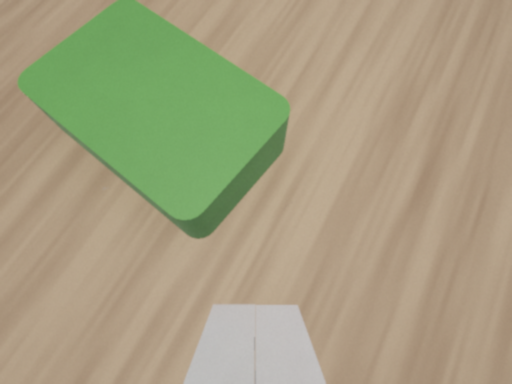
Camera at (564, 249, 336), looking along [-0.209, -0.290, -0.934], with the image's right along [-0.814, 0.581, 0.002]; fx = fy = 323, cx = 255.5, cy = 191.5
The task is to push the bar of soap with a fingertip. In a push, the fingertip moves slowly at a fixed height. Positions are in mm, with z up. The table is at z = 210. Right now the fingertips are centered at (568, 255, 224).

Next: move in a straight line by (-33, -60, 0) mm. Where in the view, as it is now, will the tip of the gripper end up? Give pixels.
(234, 147)

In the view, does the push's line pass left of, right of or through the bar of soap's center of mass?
Right of it

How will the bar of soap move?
It slides, and turns counterclockwise by about 15° (seen from above).

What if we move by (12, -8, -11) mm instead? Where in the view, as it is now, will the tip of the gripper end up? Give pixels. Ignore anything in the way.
(215, 337)

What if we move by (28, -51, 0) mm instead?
(103, 256)

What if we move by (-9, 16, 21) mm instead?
(323, 376)

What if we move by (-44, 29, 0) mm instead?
(421, 330)

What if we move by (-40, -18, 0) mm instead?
(315, 222)
